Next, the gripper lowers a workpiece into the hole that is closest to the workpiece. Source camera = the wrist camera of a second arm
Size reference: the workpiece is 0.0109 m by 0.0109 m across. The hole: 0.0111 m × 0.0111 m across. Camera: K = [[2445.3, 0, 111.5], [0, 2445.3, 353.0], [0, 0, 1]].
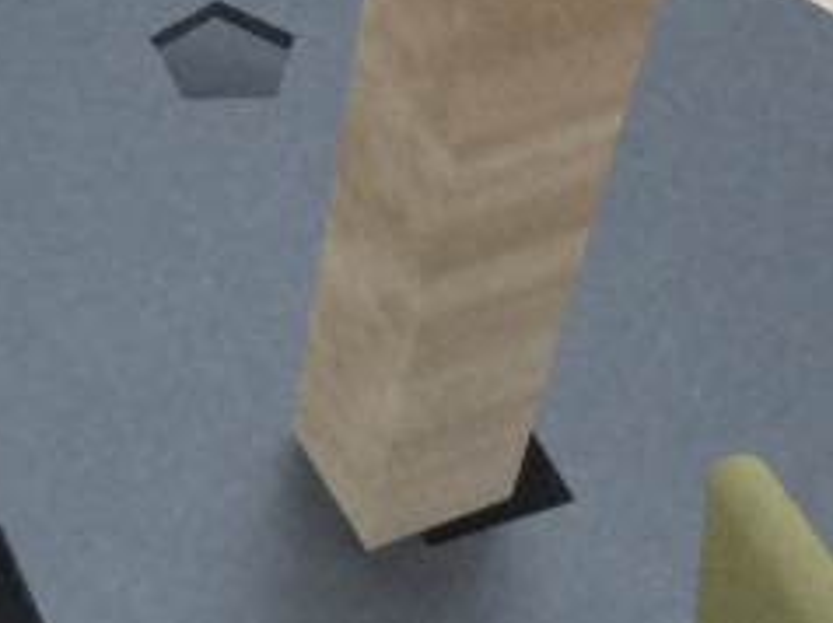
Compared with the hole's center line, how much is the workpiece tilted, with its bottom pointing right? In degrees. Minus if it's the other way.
0
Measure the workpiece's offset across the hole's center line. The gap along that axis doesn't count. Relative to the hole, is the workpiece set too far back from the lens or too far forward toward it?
Too far forward toward the lens, 1.8 mm.
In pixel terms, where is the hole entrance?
(465, 460)
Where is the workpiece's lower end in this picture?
(399, 464)
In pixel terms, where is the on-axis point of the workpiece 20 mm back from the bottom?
(444, 270)
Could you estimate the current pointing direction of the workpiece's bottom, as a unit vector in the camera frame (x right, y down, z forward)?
[-0.04, 0.62, 0.78]
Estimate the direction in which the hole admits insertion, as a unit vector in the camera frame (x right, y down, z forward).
[-0.04, 0.62, 0.78]
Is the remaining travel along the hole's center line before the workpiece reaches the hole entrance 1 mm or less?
yes
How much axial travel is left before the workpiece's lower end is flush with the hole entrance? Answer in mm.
0.2 mm
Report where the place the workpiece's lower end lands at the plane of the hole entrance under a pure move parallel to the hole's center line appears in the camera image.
(399, 466)
